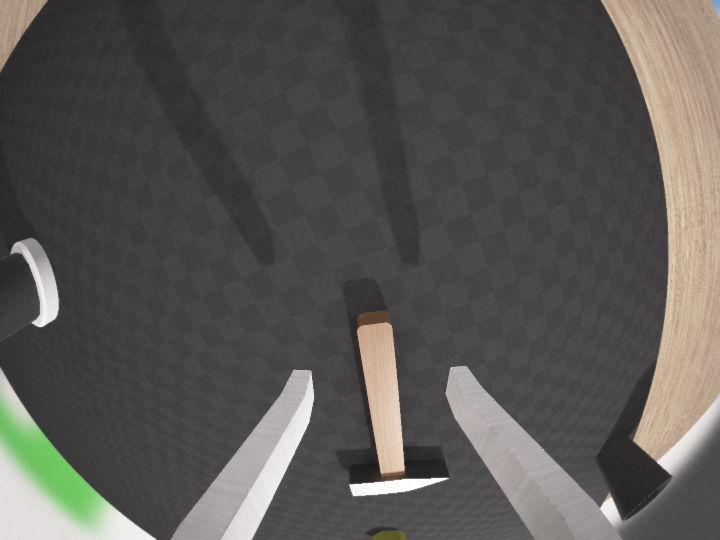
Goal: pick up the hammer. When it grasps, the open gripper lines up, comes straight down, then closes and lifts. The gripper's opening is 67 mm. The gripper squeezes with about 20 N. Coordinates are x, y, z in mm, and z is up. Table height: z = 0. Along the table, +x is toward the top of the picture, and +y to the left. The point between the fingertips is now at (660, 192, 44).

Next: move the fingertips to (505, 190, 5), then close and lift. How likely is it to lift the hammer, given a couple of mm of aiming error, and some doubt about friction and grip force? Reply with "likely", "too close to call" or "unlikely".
unlikely

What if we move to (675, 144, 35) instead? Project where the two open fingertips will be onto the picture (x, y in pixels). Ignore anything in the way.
(410, 348) and (527, 339)

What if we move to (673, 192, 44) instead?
(310, 363) and (451, 359)
